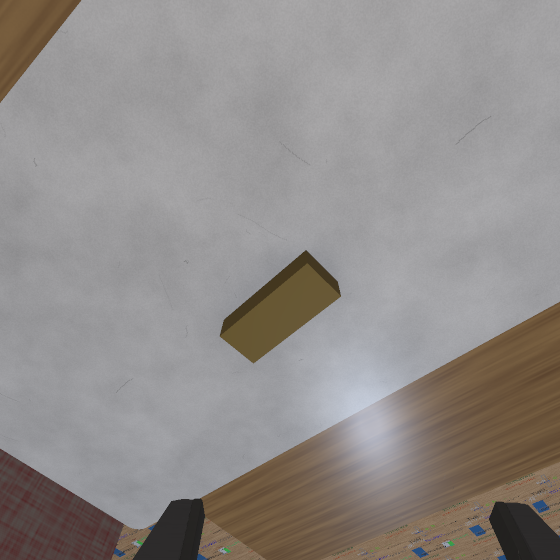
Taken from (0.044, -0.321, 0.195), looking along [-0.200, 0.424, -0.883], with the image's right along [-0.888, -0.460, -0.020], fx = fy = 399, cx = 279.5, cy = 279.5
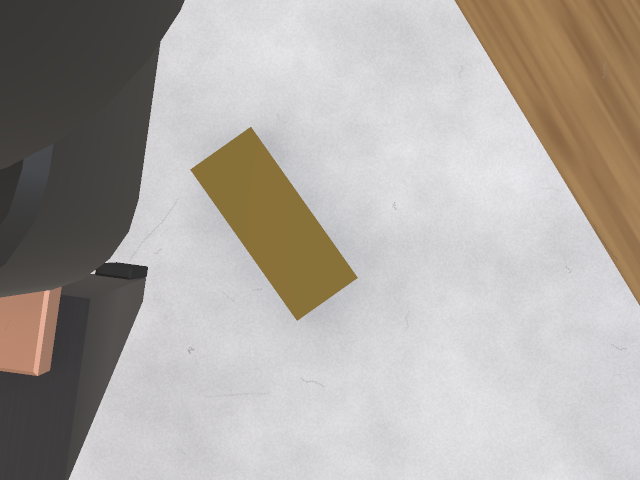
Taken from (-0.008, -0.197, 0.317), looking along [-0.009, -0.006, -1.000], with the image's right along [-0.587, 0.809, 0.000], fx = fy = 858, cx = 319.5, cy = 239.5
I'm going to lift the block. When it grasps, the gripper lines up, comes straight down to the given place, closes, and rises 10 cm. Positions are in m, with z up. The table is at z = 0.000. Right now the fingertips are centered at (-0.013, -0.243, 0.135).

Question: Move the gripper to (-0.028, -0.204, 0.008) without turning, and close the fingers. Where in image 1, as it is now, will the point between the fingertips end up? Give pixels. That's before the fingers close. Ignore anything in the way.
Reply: (304, 338)

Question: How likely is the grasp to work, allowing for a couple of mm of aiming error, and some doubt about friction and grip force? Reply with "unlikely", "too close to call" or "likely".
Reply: unlikely

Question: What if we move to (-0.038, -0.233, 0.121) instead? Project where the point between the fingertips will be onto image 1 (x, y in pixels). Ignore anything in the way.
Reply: (394, 508)

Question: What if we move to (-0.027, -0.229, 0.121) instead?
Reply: (354, 501)

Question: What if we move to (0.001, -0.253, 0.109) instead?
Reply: (310, 387)

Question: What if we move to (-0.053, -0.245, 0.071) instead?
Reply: (411, 381)
